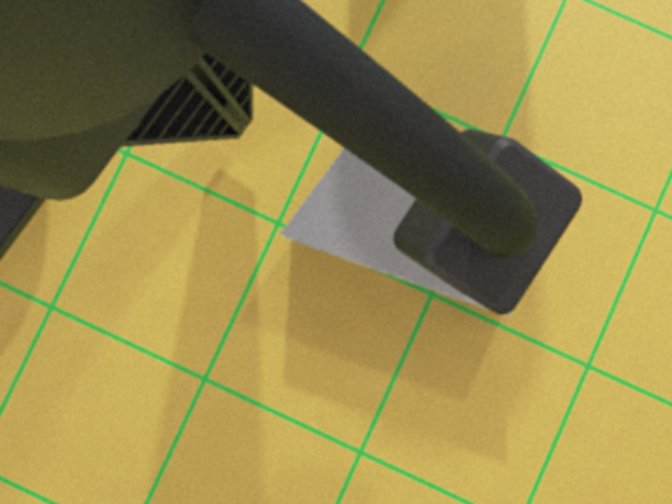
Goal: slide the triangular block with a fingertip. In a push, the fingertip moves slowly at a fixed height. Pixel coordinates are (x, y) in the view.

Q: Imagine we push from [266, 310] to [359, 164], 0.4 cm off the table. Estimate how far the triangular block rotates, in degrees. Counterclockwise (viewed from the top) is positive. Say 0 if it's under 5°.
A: -63
